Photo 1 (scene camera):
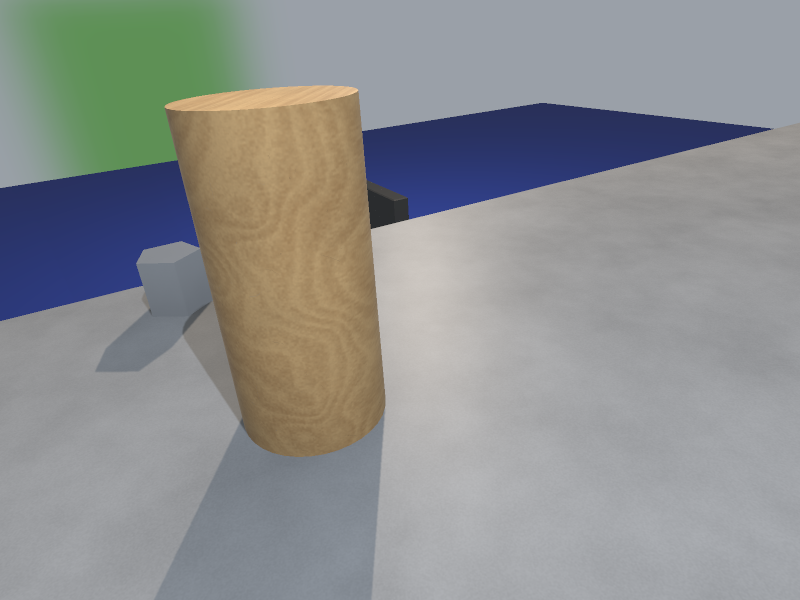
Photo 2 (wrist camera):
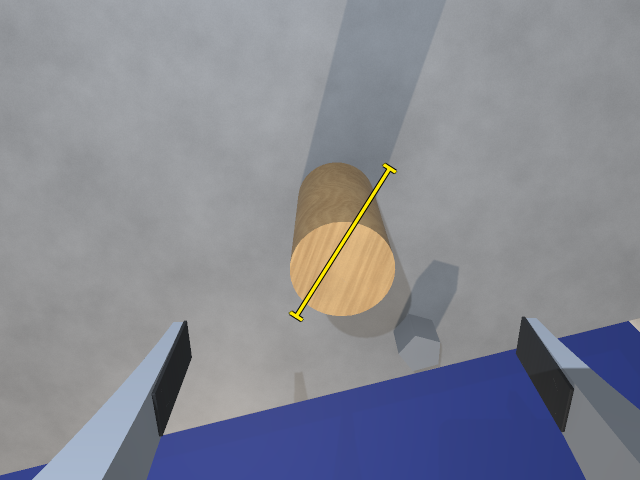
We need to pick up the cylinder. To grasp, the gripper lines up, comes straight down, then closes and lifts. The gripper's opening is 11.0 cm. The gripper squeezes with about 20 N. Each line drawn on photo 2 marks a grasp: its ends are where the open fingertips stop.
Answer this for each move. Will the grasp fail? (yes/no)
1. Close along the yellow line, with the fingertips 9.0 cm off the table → no
